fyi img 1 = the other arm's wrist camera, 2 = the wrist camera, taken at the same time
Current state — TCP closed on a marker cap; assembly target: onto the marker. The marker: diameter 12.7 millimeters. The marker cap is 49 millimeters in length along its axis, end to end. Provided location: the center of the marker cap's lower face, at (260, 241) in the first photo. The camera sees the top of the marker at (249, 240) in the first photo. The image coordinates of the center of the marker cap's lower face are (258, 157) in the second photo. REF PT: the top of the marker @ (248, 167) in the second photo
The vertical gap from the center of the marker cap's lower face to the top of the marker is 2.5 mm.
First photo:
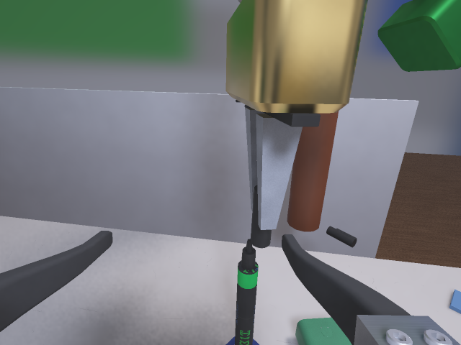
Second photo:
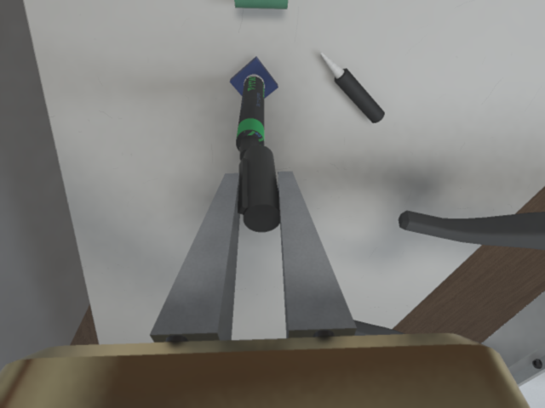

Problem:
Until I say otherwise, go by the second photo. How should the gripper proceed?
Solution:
Tilt the marker cap's rear end 3° left, pivoting on its leading end. Shift the marker cap 5 mm left and 8 mm farther from the camera. Then push it straight on.
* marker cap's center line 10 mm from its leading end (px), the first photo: (261, 231)
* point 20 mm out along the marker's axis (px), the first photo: (250, 219)
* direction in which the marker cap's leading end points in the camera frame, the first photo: [-0.03, 0.92, 0.40]
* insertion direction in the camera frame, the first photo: [-0.02, 0.93, 0.36]
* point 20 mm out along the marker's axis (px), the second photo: (246, 188)
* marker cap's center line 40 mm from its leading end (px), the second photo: (261, 205)
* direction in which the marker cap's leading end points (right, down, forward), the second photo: [-0.06, -0.66, 0.75]
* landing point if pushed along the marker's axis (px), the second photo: (258, 155)
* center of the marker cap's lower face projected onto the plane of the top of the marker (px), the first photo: (260, 244)
